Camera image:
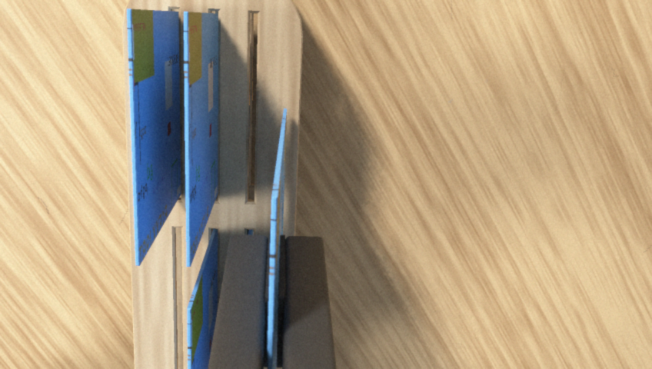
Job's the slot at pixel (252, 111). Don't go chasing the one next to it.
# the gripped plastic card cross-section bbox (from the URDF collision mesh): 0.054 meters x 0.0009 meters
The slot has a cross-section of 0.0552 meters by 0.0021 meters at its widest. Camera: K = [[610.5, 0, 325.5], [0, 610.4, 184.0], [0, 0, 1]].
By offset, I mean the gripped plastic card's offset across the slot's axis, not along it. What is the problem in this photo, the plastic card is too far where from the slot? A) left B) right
B
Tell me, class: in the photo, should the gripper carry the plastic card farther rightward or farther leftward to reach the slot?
It should carry it farther leftward.
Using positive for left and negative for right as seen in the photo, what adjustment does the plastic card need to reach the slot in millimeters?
+8.3 mm
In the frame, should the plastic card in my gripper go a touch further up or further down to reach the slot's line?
up
